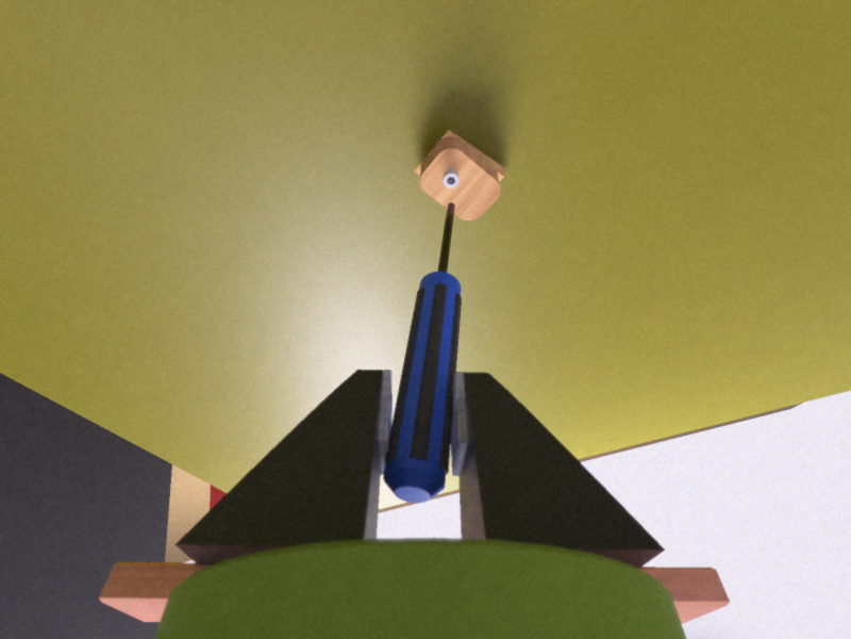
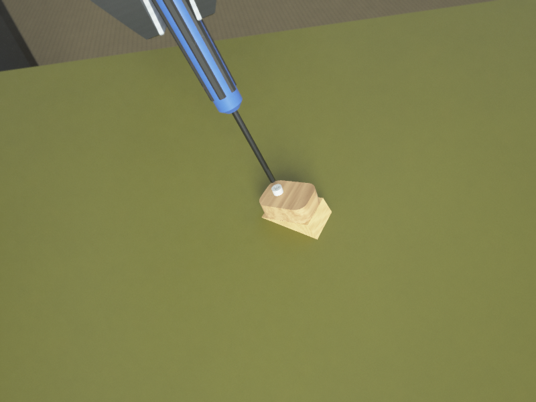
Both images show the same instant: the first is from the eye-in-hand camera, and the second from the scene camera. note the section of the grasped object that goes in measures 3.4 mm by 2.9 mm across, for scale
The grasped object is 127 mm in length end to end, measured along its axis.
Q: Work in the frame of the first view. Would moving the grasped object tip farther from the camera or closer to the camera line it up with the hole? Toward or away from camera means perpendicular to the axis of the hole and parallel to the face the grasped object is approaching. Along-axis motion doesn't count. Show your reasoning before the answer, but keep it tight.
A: The first view: tip at x=451, y=205, hole at x=451, y=180
The second view: tip at x=273, y=181, hole at x=276, y=187
Let g be the gap along the axis, d the offset away from the first view's camera, and s the offset to the right in the first view
s ≈ -0.5 mm
In the first view it looks 10.0 mm out along the axis: 0.46 g + 0.89 d = 10.0
In the second view it looks 4.3 mm out along the axis: 0.8 g - 0.6 d + 0.02 s = 4.3
Solving: g = 10.0 mm, d = 6.1 mm
So: closer

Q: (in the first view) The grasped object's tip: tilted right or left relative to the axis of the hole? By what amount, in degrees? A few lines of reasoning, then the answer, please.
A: Tip at x=451, y=205
50 mm back along its center line: x=441, y=278
If it were straight, that would be at x=455, y=281
The difference has a component of 13.8 px left
At about 2.89 px/mm, that's 13.8 / 2.89 = 4.8 mm
Its rear end leans asin(4.8 / 50) = 6° that way, so its tip points right
So: right, 6 degrees

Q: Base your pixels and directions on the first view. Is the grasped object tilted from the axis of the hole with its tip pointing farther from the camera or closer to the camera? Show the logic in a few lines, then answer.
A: Tip at x=451, y=205
50 mm back along its center line: x=441, y=278
If it were straight, that would be at x=455, y=281
The difference has a component of 3.7 px closer to the camera
At about 2.22 px/mm, that's 3.7 / 2.22 = 1.7 mm
Its rear end leans asin(1.7 / 50) = 2° that way, so its tip points farther from the camera
So: farther

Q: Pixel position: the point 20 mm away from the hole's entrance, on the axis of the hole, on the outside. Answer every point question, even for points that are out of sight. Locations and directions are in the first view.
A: x=452, y=205

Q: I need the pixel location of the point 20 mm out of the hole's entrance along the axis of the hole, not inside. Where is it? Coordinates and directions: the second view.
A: x=266, y=163

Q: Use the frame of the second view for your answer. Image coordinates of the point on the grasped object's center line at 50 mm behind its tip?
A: x=235, y=112

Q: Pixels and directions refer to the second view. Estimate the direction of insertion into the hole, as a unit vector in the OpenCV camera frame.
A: [0.32, 0.71, 0.62]

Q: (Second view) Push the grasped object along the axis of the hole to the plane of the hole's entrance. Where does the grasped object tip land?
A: x=278, y=193

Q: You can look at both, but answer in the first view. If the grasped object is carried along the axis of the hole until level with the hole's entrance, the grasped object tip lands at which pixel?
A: x=450, y=193

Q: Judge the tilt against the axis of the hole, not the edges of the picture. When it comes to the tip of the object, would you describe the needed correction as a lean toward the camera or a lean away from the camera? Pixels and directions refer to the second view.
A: Away

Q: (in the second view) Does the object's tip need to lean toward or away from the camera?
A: It needs to lean away from the camera.
